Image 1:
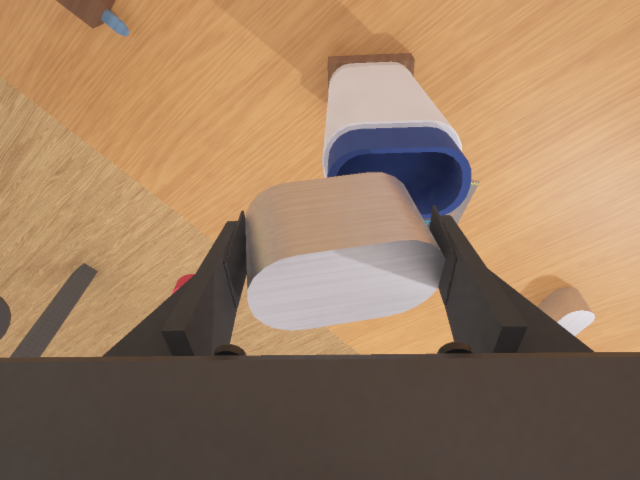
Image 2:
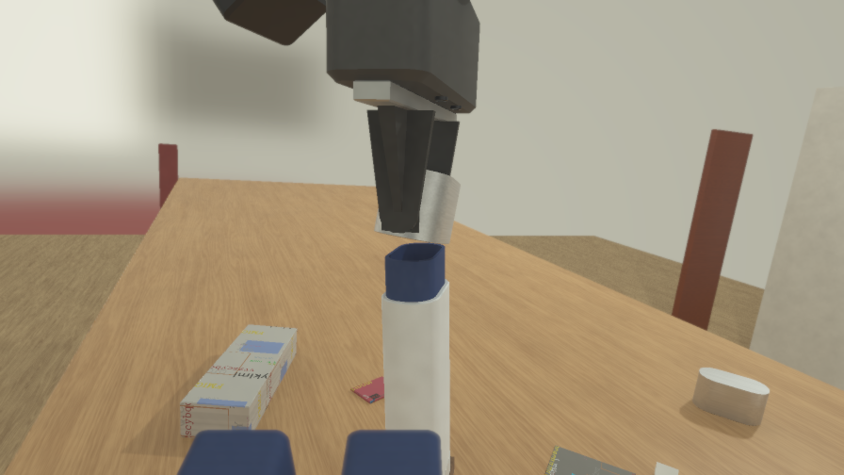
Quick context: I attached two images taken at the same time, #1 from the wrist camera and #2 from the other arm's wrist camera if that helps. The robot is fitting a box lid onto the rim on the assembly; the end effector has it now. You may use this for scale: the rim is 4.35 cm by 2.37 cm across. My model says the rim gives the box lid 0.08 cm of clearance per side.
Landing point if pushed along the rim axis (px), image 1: [329, 199]
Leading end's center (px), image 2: [413, 237]
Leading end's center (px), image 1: [328, 217]
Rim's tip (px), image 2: [416, 251]
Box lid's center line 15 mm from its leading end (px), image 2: [420, 203]
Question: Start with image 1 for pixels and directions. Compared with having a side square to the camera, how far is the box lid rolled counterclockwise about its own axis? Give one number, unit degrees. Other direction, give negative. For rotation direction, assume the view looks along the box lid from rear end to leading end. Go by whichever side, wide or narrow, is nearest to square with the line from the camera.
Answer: -11
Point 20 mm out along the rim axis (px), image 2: [415, 210]
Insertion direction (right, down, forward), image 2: [0.02, 0.98, 0.19]
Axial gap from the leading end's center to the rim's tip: 10.7 mm
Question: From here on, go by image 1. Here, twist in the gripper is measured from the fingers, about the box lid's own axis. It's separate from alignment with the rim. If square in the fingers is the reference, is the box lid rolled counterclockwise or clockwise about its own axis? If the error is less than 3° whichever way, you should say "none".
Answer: none
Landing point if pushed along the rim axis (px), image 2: [414, 261]
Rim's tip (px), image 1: [397, 185]
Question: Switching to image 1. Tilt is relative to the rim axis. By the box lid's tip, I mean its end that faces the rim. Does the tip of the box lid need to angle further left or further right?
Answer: Further right
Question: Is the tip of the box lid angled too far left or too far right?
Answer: Too far left
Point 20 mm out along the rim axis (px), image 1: [407, 219]
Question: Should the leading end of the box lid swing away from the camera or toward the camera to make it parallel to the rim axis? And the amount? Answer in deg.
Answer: 11° away
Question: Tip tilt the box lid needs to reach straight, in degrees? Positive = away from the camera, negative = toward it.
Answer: +11°
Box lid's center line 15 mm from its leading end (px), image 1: [338, 253]
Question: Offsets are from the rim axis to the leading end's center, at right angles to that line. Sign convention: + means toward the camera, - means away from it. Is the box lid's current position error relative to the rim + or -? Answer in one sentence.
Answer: The error is -.
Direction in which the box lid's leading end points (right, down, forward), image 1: [-0.16, -0.68, 0.72]
